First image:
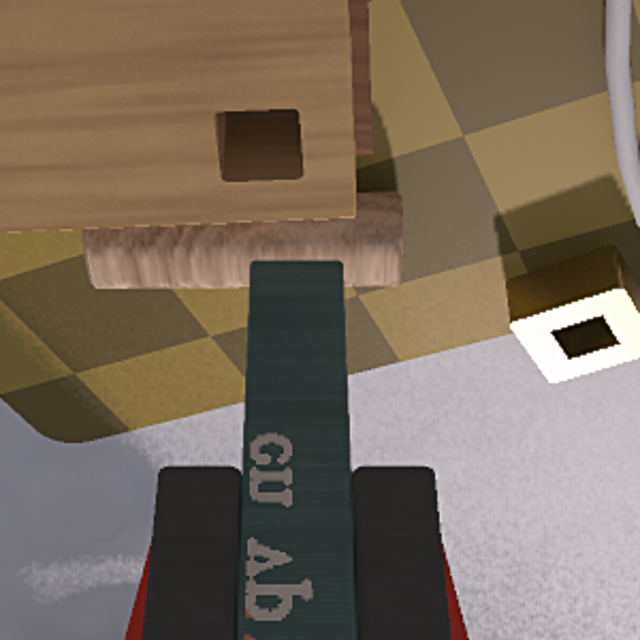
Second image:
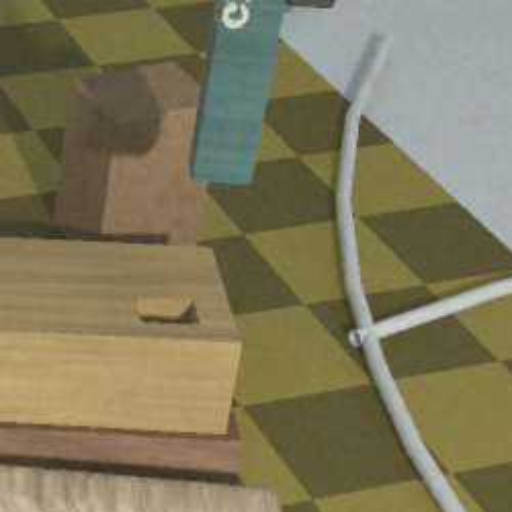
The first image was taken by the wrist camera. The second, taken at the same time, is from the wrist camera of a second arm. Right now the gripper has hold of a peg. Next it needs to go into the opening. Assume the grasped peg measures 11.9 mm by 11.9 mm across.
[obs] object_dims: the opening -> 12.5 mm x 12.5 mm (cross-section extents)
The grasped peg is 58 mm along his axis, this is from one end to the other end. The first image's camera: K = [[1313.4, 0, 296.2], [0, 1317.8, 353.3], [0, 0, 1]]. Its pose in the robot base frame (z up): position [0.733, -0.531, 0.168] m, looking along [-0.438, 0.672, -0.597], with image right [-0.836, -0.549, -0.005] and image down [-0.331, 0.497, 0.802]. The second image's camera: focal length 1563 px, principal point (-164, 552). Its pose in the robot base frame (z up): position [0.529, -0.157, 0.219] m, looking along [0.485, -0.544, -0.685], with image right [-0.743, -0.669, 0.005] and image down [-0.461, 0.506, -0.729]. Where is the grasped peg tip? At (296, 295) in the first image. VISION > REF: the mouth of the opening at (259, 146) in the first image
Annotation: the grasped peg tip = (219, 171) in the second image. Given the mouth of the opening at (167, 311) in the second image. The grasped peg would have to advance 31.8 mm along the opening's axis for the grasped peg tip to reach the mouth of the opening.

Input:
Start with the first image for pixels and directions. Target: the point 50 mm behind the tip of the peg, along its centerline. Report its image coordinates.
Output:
(296, 617)

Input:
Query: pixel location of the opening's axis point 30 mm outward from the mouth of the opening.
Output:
(251, 279)

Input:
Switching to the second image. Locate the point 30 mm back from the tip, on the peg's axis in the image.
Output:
(246, 20)

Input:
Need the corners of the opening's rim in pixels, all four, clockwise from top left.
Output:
(136, 297), (193, 300), (200, 325), (140, 322)

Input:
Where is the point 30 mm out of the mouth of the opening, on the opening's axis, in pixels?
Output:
(187, 176)

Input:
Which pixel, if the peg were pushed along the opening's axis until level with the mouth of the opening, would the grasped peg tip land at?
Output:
(196, 315)

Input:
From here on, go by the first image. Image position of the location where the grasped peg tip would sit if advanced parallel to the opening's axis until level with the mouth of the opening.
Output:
(300, 153)

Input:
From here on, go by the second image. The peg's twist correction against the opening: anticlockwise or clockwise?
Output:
The twist correction is anticlockwise.

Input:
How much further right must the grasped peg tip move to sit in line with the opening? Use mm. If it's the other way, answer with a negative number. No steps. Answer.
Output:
-6.1

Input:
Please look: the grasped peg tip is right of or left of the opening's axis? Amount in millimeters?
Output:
right, 6.1 mm

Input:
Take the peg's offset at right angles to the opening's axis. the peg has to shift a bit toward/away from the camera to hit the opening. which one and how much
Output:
away, 0.6 mm

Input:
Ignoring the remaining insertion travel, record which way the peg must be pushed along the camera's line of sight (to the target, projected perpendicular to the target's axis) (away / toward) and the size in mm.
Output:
Away, 0.6 mm

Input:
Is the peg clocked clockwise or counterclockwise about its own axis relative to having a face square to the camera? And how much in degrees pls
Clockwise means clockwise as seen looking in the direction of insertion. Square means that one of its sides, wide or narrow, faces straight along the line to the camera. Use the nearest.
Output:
counterclockwise, 6°

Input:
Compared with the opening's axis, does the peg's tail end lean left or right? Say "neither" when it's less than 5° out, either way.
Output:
neither

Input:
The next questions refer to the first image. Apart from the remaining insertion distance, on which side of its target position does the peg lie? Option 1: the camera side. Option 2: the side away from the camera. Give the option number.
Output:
2
